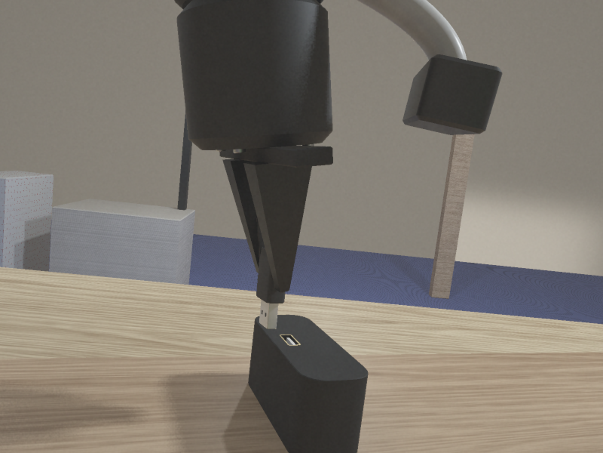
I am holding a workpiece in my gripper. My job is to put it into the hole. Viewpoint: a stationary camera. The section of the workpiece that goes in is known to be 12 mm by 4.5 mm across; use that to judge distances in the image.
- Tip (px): (267, 325)
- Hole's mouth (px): (289, 339)
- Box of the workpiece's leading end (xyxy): [258, 322, 276, 329]
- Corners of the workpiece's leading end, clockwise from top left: (258, 322), (268, 322), (276, 329), (266, 329)
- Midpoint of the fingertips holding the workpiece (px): (271, 282)
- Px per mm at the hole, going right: 2.1
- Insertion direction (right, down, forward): [-0.11, 0.99, 0.13]
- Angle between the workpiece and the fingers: 13.1 degrees
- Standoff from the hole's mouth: 7.9 mm
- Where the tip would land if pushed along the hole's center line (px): (265, 342)
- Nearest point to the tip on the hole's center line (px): (291, 323)
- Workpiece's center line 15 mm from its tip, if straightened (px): (270, 294)
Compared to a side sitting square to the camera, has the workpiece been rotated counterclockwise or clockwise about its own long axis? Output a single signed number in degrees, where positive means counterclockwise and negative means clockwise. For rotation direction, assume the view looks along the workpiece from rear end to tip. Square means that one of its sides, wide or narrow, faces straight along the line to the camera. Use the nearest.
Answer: 19.3
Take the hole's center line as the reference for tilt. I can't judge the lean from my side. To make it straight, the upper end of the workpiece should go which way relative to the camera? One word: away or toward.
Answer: toward
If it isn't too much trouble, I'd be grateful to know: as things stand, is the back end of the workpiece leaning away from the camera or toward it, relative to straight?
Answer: Away
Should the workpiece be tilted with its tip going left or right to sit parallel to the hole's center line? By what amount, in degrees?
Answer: 1.2 degrees left
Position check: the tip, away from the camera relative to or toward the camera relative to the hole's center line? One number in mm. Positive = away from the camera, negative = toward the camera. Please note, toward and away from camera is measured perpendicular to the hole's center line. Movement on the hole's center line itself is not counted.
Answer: -6.8
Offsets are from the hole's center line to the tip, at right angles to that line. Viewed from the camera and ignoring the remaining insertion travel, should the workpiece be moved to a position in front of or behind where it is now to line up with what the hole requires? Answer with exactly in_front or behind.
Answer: behind
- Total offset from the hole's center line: 13.0 mm
